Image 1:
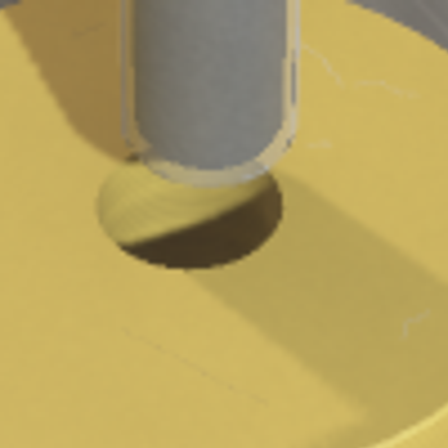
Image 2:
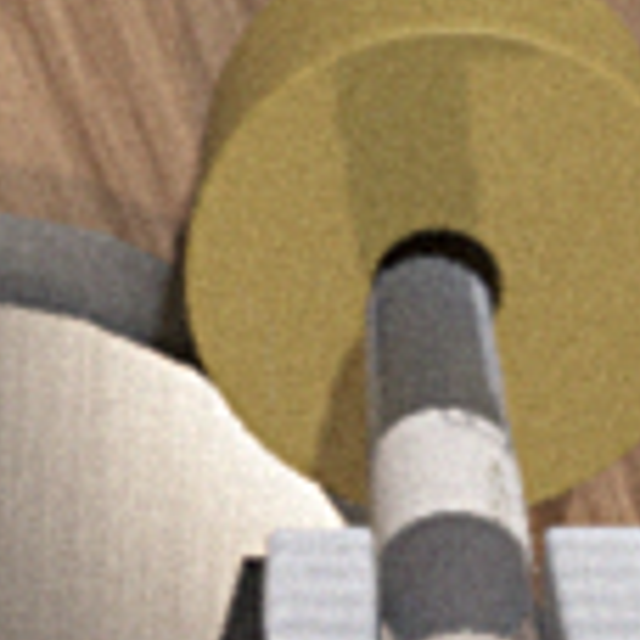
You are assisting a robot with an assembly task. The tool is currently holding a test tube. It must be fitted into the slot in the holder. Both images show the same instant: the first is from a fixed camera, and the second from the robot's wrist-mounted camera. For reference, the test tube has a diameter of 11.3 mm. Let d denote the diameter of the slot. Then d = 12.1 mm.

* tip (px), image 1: (208,133)
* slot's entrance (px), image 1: (189,205)
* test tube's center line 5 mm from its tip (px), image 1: (209,73)
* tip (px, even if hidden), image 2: (426,312)
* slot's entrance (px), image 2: (437,289)
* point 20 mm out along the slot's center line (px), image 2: (448,392)
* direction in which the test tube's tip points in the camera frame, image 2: [0.00, -0.27, 0.96]
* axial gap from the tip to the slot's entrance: 5.7 mm
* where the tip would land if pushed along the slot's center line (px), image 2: (423,285)
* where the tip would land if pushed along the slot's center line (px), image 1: (208,200)
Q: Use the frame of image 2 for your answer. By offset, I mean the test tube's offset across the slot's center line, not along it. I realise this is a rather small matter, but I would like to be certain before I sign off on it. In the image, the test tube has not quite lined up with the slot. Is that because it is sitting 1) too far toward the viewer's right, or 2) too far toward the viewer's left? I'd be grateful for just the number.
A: 2
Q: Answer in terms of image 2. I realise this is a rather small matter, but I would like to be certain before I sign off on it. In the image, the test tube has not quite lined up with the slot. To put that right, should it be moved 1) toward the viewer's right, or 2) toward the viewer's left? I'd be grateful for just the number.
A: 1
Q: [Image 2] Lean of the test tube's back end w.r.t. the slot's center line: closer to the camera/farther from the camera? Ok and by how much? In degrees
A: 0 deg
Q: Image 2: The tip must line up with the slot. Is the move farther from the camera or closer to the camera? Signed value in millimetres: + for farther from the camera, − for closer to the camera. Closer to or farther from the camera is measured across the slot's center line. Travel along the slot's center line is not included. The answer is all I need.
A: 0.5
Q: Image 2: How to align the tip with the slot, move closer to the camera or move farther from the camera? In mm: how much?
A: farther, 0.5 mm
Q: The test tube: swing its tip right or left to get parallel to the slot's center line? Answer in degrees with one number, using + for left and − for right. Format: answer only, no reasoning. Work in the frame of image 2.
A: 0
